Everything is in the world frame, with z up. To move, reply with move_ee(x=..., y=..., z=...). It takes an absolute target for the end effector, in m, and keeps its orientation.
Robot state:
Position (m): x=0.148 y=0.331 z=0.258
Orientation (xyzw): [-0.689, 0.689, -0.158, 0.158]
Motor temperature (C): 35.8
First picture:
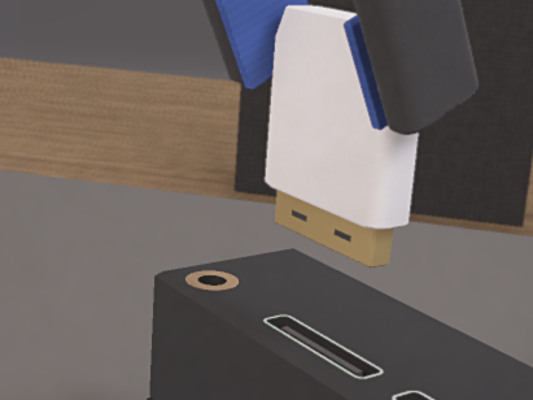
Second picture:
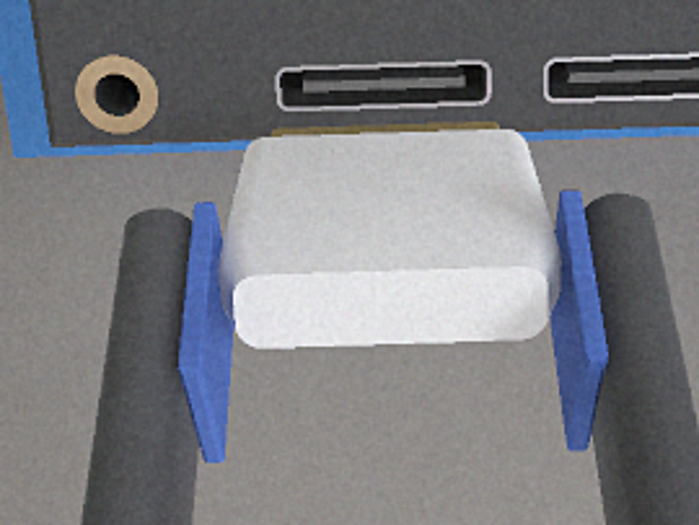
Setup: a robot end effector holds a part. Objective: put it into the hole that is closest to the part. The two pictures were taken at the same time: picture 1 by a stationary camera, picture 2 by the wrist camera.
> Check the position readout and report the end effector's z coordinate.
0.258 m
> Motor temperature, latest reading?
35.8 C
